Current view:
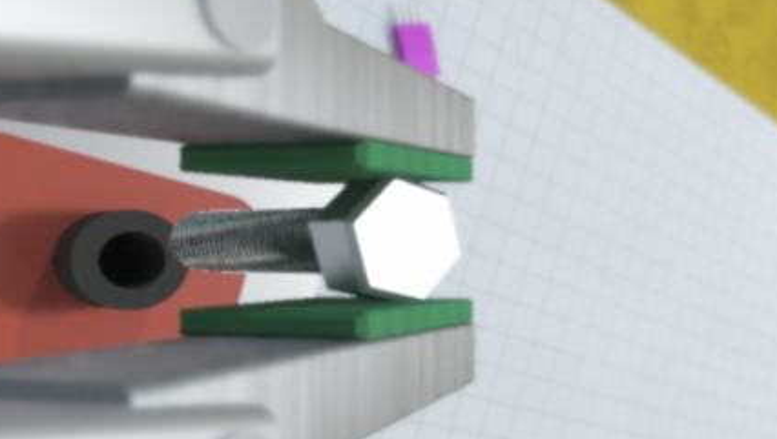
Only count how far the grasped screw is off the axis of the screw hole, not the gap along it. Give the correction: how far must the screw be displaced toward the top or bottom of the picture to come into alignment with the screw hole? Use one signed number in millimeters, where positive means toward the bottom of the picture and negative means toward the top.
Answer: +2 mm
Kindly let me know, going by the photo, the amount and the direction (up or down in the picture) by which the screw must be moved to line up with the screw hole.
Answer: Down, 2 mm
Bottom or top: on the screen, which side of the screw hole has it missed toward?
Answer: top
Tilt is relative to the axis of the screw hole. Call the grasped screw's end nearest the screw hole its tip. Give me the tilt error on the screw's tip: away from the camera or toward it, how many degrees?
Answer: Toward the camera, 5°
